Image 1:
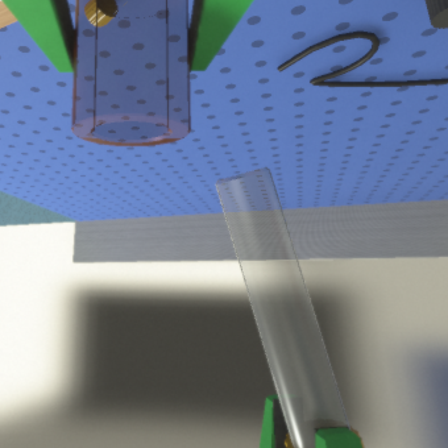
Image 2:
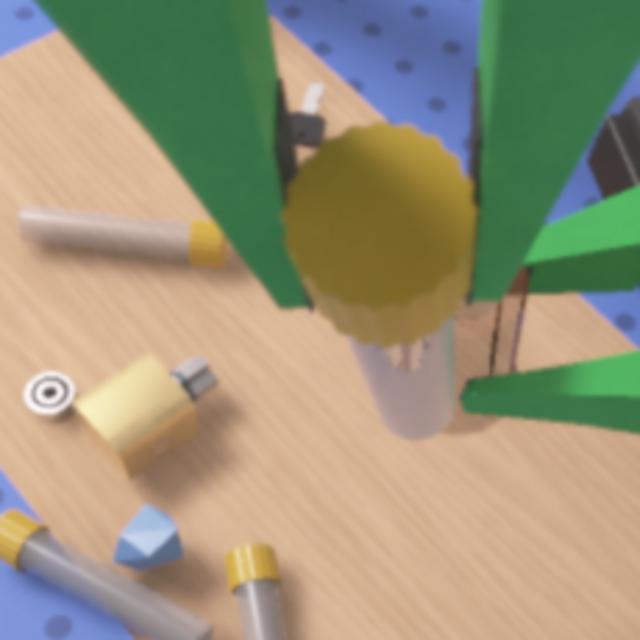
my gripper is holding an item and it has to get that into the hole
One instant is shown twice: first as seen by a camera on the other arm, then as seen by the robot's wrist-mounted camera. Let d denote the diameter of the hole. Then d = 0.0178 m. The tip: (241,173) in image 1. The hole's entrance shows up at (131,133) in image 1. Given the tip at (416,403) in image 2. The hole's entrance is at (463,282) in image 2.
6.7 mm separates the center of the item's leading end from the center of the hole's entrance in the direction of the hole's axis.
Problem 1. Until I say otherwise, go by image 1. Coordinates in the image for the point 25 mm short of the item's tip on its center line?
(268,263)

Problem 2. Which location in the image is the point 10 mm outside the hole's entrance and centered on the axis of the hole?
(130,174)

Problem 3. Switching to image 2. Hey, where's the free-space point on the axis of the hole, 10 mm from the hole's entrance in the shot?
(464,251)

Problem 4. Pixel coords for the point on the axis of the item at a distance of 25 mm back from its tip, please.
(409,371)

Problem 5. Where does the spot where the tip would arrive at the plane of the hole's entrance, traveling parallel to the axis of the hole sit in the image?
(417,420)

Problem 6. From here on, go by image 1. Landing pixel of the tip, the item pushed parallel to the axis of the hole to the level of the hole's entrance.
(240,149)

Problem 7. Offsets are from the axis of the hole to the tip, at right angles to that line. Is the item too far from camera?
Yes

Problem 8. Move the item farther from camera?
No

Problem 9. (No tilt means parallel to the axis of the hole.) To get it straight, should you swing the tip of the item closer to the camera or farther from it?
farther

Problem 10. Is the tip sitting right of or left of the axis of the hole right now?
Right

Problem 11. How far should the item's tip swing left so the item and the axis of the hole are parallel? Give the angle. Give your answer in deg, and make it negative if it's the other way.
-15

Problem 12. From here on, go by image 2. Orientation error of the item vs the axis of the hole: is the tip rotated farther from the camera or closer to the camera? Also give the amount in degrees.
17° farther

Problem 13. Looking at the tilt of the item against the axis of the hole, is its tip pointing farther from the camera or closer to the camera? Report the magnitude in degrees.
17° farther
